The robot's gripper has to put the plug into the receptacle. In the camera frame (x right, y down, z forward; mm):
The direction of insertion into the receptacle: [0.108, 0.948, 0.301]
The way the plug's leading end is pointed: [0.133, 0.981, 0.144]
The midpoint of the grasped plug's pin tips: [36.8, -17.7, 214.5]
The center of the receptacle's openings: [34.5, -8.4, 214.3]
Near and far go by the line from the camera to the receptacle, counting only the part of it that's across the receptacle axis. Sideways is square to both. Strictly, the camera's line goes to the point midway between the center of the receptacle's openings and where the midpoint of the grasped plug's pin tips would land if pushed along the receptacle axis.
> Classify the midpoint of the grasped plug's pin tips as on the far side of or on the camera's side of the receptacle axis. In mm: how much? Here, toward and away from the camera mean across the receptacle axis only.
Far side, 3.4 mm
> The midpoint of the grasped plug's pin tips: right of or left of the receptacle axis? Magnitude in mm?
Right, 2.7 mm
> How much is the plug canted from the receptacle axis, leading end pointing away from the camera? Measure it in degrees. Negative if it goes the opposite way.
-8.9
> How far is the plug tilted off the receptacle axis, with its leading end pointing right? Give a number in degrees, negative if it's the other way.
+2.9
